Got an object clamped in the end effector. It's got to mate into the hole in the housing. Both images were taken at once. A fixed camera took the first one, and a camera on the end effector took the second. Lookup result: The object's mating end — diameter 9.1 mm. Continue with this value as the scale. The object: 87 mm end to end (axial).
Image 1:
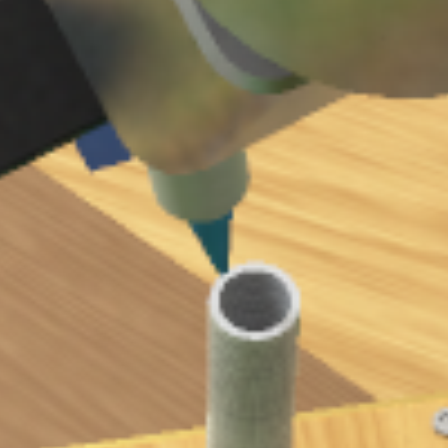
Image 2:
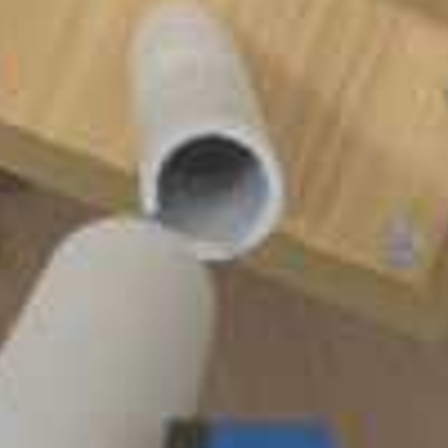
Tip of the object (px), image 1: (222, 269)
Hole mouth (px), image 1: (255, 300)
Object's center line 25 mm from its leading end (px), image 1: (200, 177)
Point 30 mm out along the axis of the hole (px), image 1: (259, 183)
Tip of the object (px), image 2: (160, 217)
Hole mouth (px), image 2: (212, 190)
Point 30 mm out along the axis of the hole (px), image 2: (235, 298)
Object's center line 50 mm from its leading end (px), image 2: (78, 432)
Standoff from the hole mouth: 11.4 mm
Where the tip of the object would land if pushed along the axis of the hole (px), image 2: (156, 181)
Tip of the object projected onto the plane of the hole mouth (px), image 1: (221, 312)

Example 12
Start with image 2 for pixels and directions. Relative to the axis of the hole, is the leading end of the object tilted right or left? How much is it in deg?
Right, 8 degrees

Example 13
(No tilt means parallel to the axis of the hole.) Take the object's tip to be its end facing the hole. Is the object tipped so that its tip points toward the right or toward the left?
Its tip points toward the right.

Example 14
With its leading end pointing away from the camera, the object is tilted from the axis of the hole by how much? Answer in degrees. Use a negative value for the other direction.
3

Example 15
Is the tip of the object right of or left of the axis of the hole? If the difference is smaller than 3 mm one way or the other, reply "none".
Left

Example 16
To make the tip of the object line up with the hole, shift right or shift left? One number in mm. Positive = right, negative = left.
5.1

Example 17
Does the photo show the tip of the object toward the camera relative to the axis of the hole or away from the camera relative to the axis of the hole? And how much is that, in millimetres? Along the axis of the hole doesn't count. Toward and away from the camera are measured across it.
Toward, 1.8 mm

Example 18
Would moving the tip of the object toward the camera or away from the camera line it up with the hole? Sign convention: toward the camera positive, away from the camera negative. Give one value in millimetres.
-1.8

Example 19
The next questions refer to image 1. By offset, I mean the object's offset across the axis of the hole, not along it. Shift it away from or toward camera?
Away
